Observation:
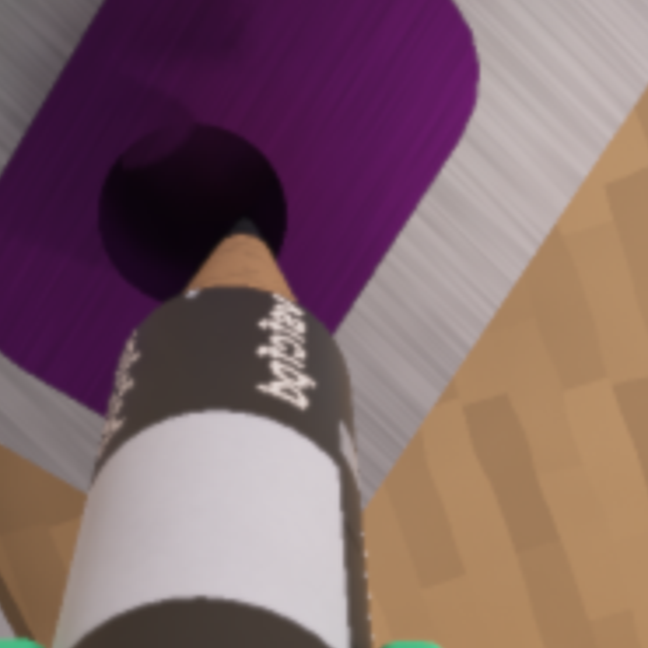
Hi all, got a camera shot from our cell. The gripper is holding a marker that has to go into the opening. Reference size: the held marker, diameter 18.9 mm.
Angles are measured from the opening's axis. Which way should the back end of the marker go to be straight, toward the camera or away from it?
Toward the camera, by 6°.
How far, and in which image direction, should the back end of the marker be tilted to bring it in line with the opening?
2° to the right
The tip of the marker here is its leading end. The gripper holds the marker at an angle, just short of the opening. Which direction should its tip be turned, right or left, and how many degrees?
Left, 2 degrees
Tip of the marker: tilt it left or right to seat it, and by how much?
Left by 2°
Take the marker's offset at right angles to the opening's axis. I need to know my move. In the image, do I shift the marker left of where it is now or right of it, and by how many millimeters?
Left of it, 5 mm
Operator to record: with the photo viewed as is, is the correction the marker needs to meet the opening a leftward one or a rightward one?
Leftward
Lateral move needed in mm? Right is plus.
-5 mm
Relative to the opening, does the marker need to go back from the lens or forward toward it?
Forward toward the lens, 1 mm.
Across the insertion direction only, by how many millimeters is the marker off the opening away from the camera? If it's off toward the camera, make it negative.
+1 mm
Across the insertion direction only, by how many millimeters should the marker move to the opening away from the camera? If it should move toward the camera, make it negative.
-1 mm
